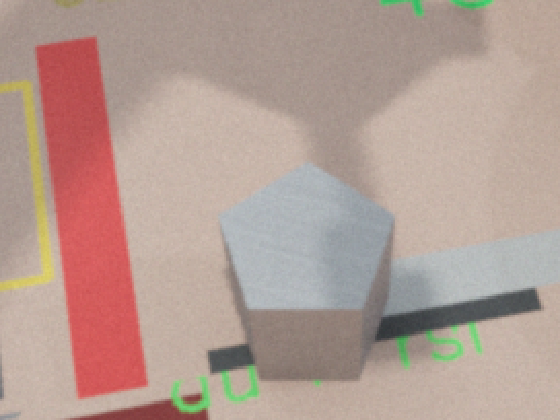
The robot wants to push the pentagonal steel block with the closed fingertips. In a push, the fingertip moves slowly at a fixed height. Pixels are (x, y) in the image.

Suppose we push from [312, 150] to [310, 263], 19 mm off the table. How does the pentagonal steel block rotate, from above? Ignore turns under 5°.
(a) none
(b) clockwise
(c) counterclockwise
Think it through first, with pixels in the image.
In the image, it goes mostly down.
The center of mass is at [308, 282]. Projected to the push's height, it's at [309, 289].
The push's line passes through the center of mass.
Pushing down, through the center of mass, slides it with almost no turn.
Answer: a
